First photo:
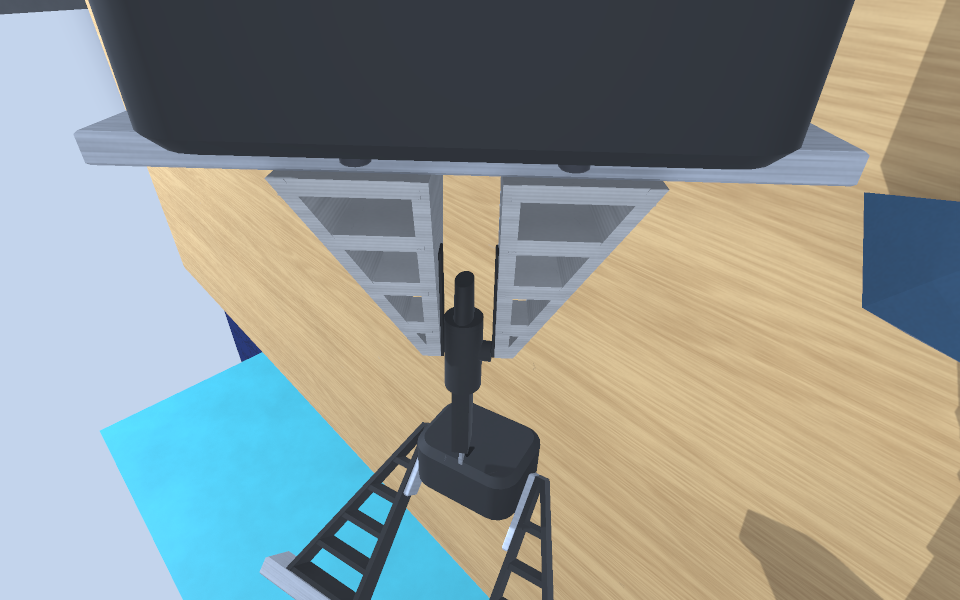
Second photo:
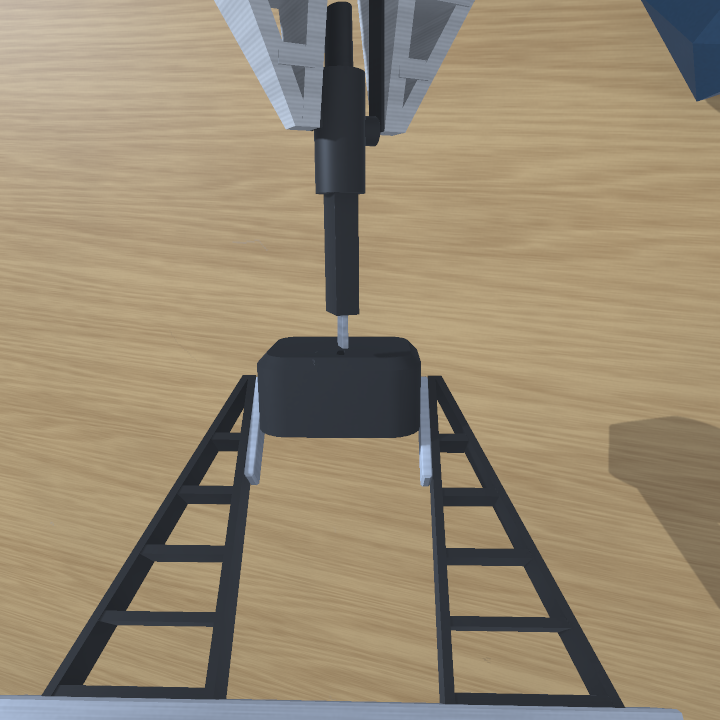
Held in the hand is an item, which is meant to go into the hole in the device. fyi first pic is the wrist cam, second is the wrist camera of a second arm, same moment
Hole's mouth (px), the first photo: (469, 451)
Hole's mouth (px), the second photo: (340, 352)
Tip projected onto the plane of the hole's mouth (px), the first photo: (461, 465)
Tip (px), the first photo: (461, 459)
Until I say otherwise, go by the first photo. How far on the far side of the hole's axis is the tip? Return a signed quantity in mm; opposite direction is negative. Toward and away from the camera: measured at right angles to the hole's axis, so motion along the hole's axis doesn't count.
-5.2
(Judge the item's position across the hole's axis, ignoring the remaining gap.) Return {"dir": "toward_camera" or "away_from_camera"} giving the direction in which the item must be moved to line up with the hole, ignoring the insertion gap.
{"dir": "away_from_camera"}
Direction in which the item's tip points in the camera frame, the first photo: [-0.03, 0.85, 0.53]
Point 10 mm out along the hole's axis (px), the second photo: (340, 303)
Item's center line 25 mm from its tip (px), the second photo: (340, 213)
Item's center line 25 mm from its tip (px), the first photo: (462, 392)
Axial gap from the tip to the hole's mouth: 2.4 mm
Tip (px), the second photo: (342, 346)
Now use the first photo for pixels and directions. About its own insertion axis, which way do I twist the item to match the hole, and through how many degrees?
Clockwise, through 22 degrees.
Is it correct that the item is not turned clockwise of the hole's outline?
Yes
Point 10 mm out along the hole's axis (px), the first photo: (470, 426)
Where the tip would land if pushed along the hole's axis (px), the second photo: (342, 358)
